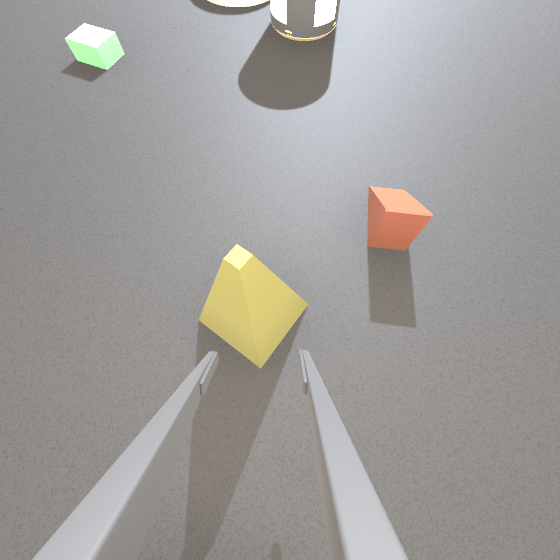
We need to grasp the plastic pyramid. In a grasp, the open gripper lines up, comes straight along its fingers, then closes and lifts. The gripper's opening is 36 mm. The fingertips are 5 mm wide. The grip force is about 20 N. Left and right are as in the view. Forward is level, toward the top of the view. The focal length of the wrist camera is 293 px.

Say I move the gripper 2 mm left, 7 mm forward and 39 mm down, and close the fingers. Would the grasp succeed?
No

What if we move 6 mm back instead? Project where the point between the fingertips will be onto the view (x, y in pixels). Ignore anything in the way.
[258, 368]

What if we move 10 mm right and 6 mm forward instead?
[281, 340]

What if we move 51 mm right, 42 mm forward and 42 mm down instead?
[345, 299]
